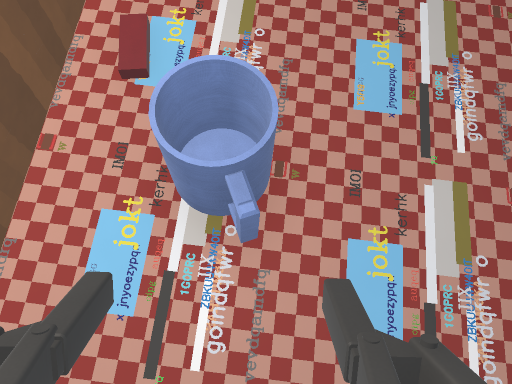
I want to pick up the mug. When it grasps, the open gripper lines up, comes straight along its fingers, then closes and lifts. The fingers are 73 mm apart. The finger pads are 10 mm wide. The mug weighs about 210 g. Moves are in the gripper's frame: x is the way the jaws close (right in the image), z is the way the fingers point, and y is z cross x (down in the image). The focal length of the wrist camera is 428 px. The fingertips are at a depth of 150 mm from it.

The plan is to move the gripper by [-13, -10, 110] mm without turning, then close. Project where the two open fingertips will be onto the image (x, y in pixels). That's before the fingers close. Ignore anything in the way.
[150, 185] and [273, 189]

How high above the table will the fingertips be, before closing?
68 mm

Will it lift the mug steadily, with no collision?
Yes

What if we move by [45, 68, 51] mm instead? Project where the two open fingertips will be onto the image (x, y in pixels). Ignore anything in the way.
[241, 367] and [385, 371]

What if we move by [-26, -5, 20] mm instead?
[62, 250] and [249, 256]
